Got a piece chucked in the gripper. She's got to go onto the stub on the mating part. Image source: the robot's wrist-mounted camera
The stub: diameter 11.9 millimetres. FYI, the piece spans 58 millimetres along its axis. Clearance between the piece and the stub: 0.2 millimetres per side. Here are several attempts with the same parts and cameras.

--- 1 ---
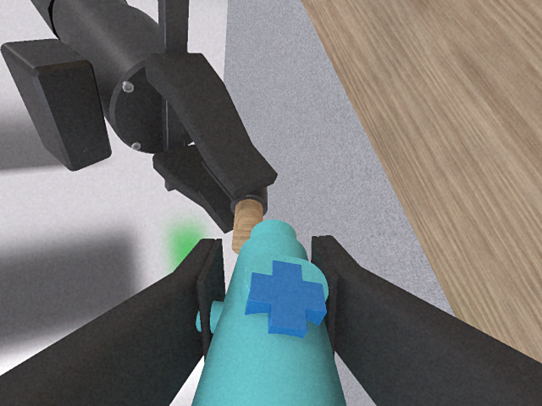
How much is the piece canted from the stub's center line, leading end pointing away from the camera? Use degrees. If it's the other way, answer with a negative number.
9

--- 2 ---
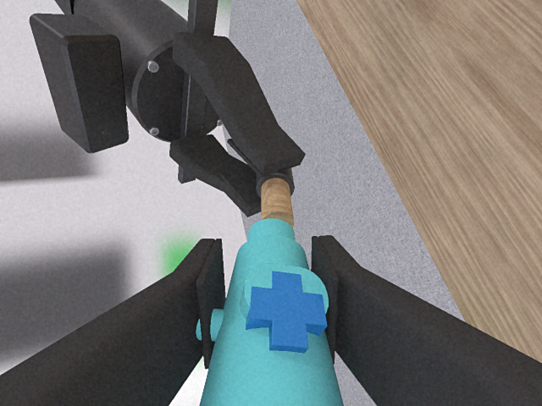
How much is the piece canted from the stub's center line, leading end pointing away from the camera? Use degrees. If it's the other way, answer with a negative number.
0

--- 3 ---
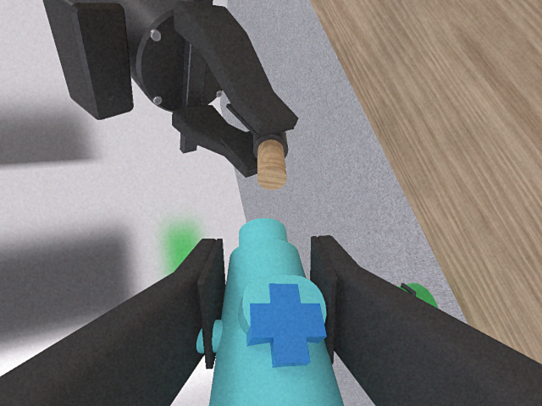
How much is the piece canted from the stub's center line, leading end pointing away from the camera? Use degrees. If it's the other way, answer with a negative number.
-4

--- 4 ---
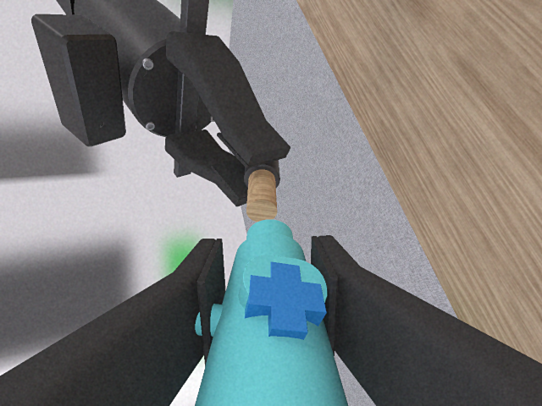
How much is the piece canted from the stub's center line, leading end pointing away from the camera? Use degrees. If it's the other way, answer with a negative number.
5

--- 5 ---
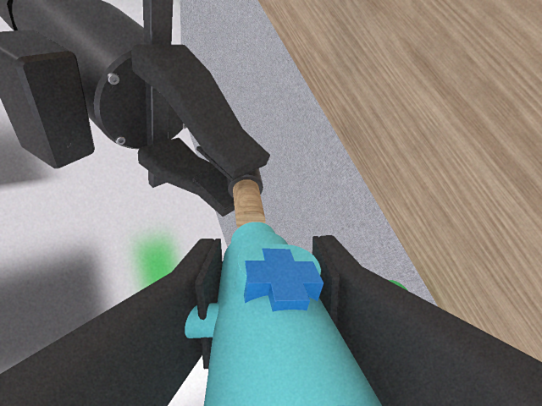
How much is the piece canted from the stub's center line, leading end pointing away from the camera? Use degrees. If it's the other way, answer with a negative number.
16

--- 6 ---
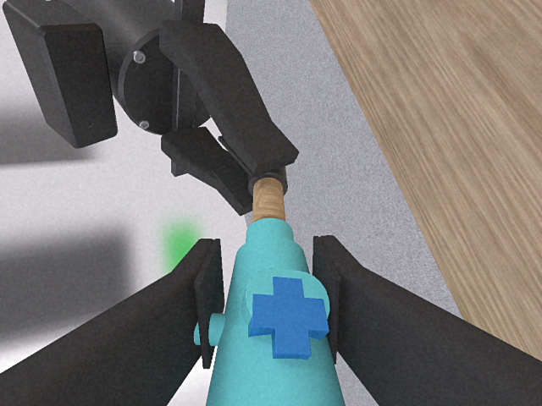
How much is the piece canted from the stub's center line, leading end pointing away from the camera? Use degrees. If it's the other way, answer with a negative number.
0

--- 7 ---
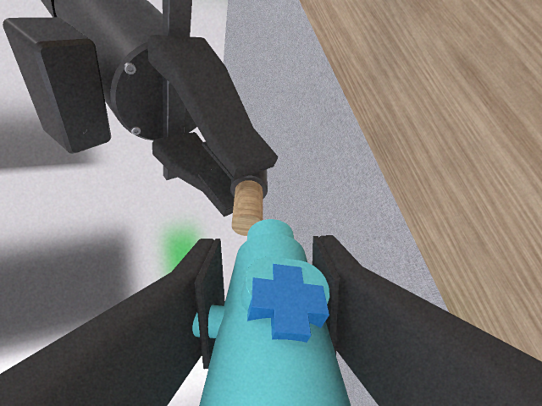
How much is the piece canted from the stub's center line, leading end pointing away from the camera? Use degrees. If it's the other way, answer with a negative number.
6

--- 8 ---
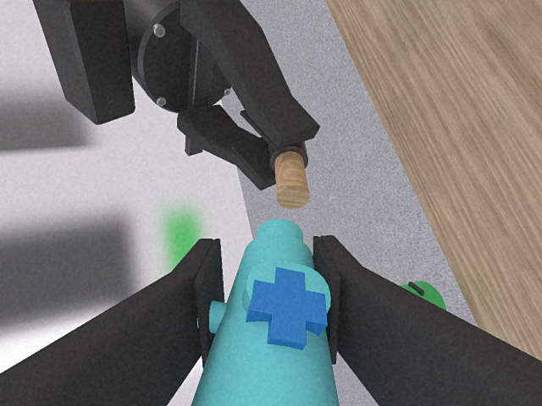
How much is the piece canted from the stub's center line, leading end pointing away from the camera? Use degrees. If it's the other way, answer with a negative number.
9
